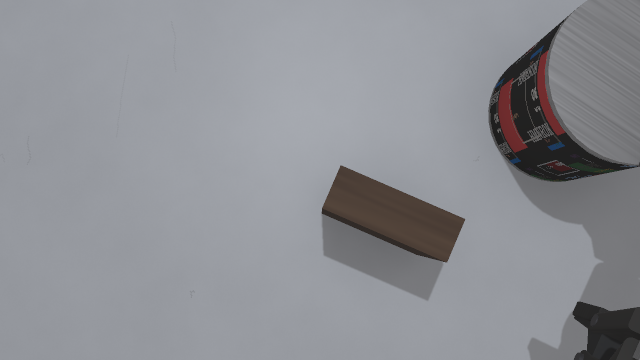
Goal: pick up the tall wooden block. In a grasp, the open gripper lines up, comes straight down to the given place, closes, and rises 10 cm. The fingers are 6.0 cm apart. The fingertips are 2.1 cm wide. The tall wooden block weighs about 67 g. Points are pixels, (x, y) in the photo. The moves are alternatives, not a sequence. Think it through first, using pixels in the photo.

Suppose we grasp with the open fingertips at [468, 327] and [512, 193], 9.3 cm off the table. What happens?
Way in: clear.
Between the pads: nothing. They close 0.6 cm to the side of it.
Answer: The fingers miss it, and close on air.

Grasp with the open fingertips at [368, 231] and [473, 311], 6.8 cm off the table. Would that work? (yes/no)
Way in: a finger hits the tall wooden block at [388, 208].
Answer: no
